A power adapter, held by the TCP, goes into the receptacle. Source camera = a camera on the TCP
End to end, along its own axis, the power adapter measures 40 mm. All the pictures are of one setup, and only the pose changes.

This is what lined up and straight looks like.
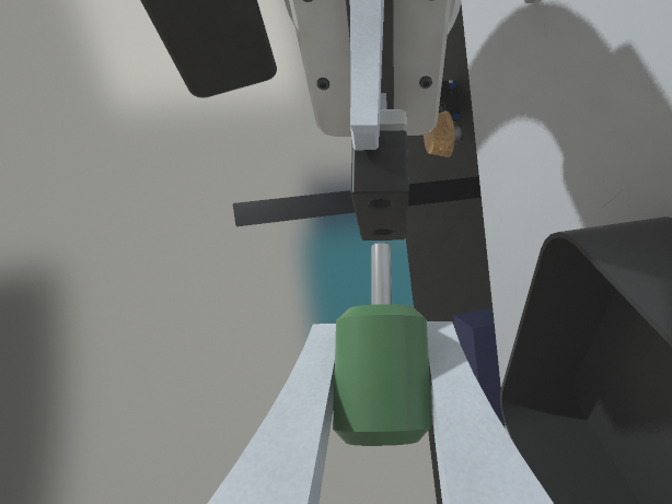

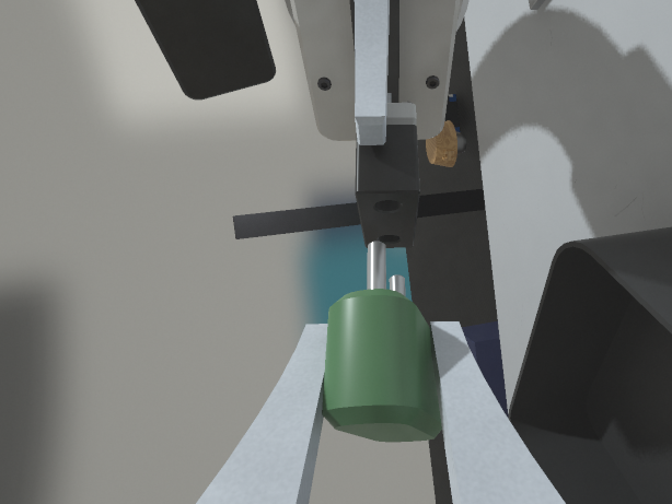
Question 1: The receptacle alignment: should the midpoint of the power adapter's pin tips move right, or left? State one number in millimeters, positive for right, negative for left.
+0.4

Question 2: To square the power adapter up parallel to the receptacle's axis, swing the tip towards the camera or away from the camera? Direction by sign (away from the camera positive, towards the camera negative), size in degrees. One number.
-10

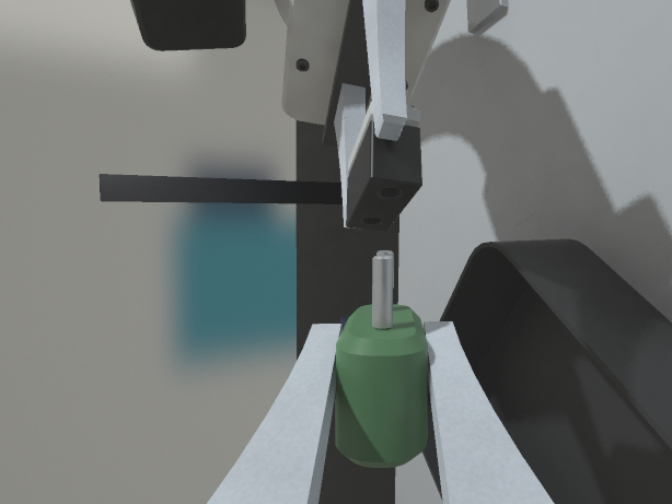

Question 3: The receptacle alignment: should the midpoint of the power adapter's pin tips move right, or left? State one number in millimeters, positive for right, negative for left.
-1.0

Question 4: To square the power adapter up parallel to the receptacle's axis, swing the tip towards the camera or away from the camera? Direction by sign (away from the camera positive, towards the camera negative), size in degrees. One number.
+22

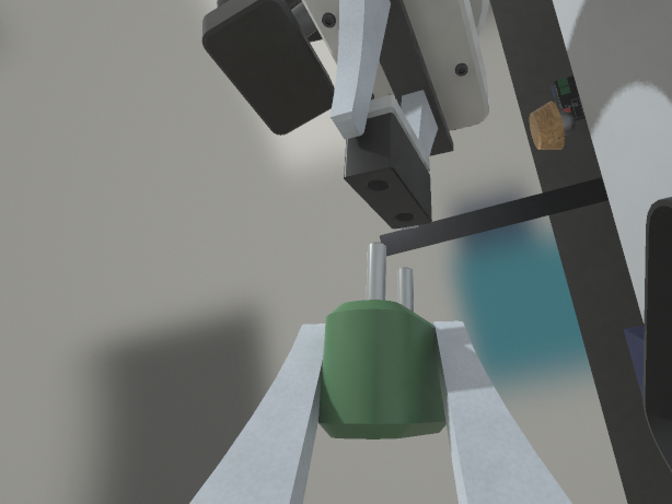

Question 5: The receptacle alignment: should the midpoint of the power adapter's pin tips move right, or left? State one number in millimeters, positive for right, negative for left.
-0.1

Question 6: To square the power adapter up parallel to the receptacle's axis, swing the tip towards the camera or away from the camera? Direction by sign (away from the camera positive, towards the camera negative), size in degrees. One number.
0

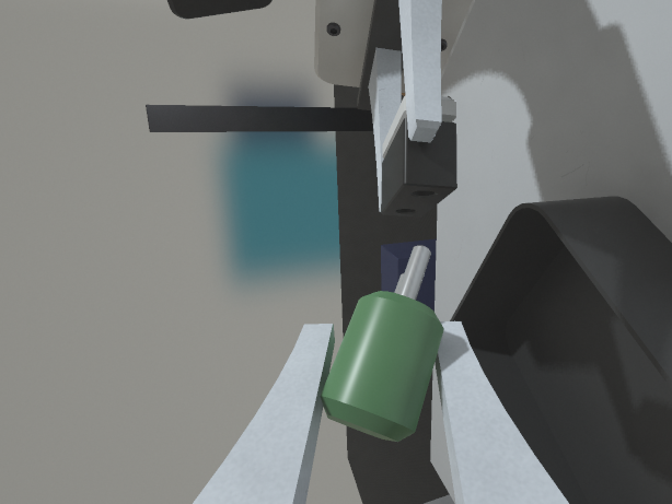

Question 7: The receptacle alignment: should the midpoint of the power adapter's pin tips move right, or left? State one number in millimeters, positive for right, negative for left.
-0.4

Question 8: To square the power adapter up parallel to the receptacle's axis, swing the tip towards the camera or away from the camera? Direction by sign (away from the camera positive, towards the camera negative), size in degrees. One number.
-19

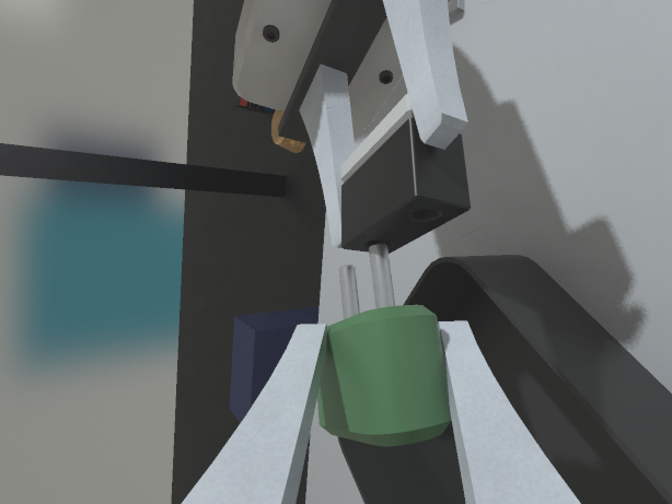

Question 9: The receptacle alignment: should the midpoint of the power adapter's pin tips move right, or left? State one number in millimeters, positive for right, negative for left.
+9.0

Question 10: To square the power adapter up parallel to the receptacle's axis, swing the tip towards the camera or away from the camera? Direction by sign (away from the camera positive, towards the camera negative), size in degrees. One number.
+2

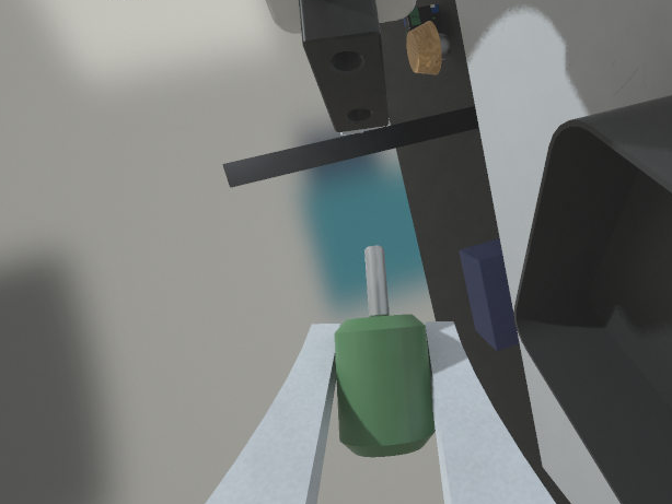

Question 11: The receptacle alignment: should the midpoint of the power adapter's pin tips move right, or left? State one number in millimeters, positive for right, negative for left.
-0.5

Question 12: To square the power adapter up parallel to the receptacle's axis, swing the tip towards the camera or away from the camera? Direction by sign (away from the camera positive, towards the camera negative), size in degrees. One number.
0

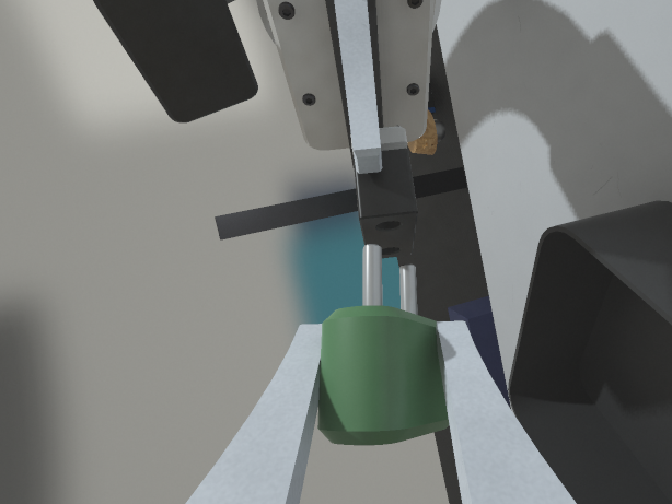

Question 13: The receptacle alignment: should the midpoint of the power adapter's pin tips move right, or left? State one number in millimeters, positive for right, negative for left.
0.0

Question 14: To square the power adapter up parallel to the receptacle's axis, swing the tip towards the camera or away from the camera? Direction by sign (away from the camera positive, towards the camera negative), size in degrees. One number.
-1
